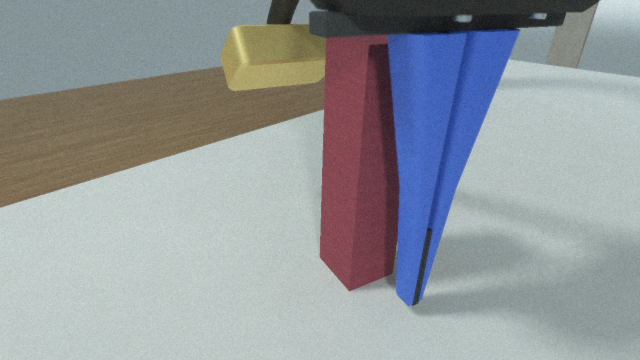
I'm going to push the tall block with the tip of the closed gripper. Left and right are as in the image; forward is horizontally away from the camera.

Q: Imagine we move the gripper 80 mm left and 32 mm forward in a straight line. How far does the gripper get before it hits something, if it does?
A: About 18 mm
